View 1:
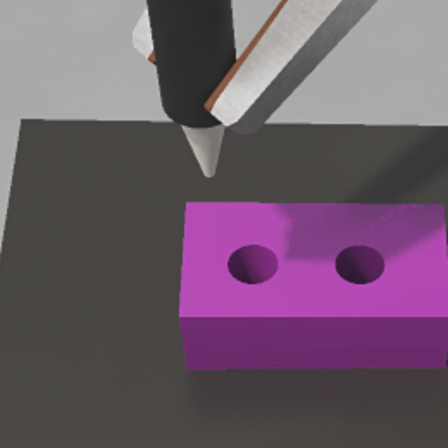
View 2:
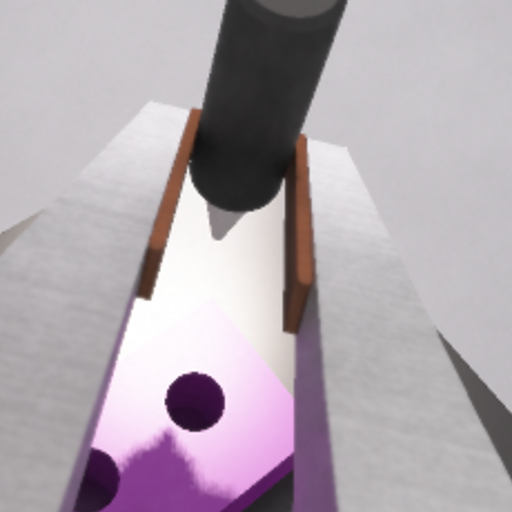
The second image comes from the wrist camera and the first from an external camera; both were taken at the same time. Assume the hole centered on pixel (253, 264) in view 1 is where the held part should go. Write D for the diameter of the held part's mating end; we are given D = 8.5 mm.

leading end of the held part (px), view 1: x=209, y=173
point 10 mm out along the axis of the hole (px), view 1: x=250, y=230
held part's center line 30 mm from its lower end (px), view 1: x=193, y=35
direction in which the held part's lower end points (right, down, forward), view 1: [-0.10, 0.56, 0.82]
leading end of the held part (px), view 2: x=217, y=235
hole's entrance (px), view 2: x=195, y=401
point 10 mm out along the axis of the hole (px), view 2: x=203, y=377
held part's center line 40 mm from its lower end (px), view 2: x=269, y=57
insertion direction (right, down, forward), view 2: [-0.17, 0.62, 0.77]
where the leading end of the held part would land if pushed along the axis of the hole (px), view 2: x=188, y=338
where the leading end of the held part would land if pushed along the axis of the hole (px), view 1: x=223, y=302
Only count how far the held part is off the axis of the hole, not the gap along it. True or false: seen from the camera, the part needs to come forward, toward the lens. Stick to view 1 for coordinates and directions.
False
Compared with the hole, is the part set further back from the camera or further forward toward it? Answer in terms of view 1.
Further forward
